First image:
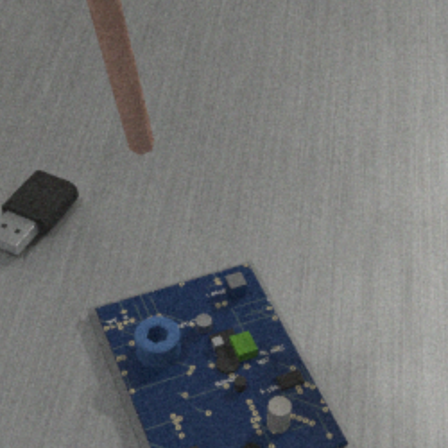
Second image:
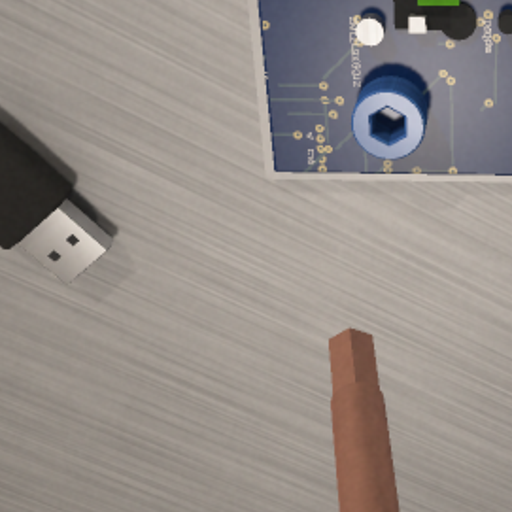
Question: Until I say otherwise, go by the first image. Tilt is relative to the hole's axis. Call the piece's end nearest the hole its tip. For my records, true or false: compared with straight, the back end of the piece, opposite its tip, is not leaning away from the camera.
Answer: True
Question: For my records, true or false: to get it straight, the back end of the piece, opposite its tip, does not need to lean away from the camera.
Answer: False
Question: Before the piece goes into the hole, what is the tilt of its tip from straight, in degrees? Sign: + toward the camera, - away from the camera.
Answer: -13°
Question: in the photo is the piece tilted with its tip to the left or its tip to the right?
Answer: right
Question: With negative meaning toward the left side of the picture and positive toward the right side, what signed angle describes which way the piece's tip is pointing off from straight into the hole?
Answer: +6°
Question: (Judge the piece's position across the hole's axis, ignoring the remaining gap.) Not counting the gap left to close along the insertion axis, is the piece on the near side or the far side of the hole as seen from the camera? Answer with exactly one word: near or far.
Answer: near
